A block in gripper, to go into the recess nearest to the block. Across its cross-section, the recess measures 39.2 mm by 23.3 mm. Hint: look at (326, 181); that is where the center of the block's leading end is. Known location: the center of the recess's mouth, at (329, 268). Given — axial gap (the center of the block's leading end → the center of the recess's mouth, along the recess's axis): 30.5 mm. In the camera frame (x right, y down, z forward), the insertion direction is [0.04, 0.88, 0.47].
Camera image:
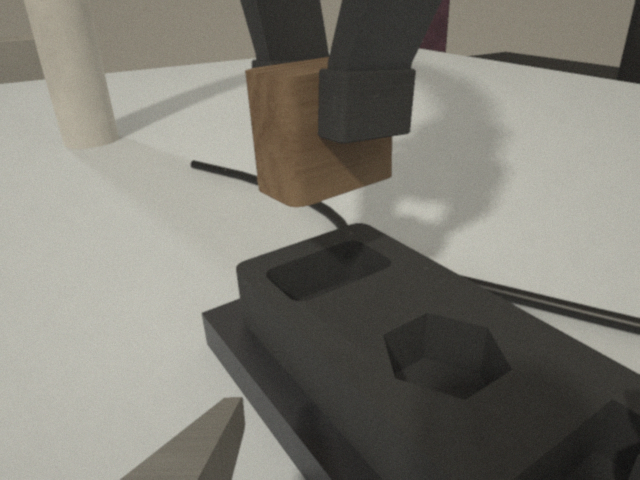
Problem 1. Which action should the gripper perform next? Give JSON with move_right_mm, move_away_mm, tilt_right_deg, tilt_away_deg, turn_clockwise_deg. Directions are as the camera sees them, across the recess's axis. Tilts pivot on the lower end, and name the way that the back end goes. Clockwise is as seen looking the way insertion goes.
{"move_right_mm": 0.0, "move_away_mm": 0.0, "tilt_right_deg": 1, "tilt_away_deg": -1, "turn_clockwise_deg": 3}
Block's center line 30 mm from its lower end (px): (321, 79)
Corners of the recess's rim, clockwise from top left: (260, 272), (354, 238), (397, 263), (297, 305)
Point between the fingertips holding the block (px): (326, 124)
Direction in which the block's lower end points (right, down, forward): [0.05, 0.89, 0.45]
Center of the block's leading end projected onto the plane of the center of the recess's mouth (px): (329, 268)
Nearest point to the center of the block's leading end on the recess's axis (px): (326, 181)
